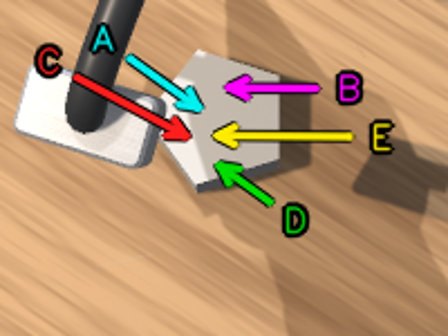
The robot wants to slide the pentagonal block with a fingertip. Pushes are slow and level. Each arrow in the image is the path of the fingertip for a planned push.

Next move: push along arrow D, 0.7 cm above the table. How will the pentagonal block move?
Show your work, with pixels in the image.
The push goes from (270, 202) to (219, 165).
In the image, it goes mostly left.
The center of mass is at (219, 122).
The push's line passes below the center of mass.
Pushing left, below the center of mass, turns it clockwise.
Answer: It slides, and turns clockwise by about 20° (seen from above).
